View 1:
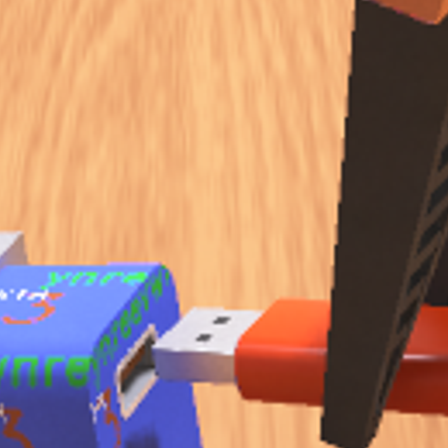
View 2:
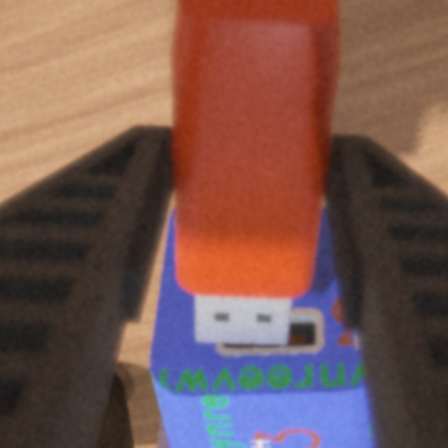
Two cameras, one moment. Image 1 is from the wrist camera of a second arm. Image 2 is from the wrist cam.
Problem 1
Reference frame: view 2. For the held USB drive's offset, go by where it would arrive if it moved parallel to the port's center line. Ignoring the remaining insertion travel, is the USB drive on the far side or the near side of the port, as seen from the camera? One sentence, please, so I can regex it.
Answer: It is on the near side.
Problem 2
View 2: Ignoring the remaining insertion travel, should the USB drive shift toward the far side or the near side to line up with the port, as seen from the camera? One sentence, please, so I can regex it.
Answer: It should shift toward the far side.
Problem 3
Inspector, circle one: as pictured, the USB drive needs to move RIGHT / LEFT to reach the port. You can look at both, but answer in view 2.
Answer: Right
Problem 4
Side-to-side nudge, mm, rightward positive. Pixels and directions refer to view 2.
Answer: 3.7 mm
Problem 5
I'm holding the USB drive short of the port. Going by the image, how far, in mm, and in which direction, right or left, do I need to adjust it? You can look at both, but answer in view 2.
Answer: 3.7 mm, right
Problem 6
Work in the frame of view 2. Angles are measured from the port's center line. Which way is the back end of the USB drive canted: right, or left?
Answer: It's canted right.
